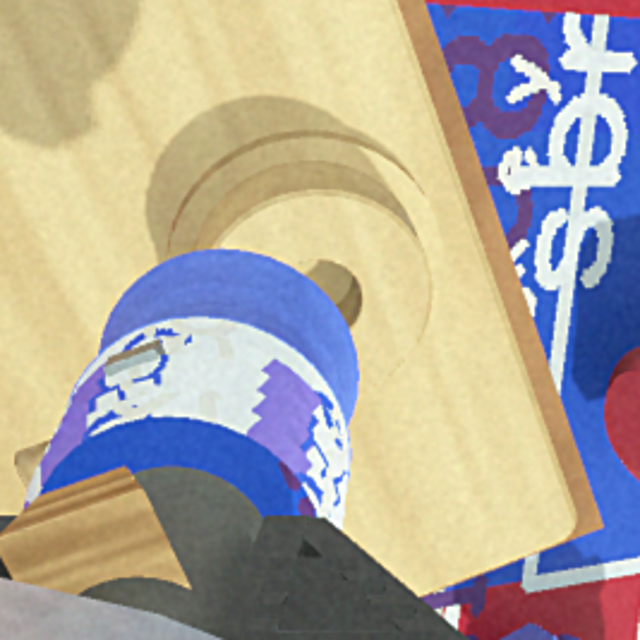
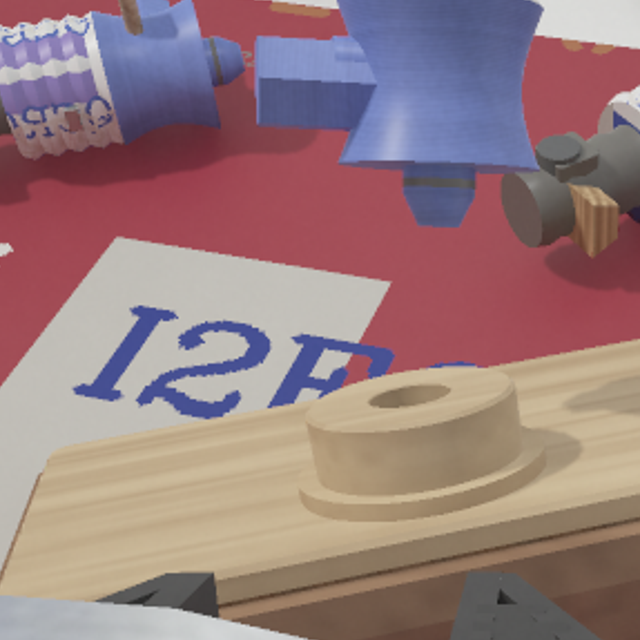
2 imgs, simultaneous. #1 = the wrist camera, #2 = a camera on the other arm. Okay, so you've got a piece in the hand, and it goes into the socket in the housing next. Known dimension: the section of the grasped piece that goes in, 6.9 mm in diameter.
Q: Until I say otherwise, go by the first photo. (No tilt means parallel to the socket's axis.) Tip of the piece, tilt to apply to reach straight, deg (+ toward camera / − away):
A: 10°
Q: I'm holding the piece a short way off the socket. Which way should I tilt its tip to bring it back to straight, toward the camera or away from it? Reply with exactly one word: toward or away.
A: toward
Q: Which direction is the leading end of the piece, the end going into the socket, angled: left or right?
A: right
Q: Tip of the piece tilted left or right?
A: Right
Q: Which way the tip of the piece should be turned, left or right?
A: It should be turned to the left.
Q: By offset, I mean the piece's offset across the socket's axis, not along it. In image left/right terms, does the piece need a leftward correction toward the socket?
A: No
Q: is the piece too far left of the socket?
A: yes
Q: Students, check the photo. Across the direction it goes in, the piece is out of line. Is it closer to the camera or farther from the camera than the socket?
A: Closer
